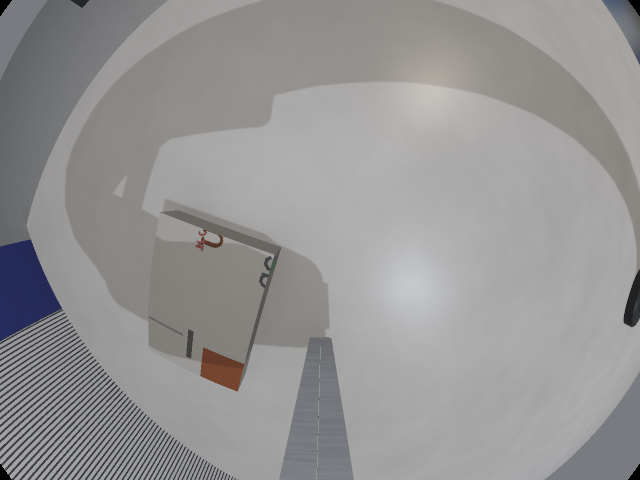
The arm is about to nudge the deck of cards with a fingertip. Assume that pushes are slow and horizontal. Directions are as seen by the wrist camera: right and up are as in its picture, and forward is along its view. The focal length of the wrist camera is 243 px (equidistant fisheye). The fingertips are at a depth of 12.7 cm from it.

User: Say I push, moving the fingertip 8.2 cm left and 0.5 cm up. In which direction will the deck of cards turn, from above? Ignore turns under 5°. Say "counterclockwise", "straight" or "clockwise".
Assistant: clockwise
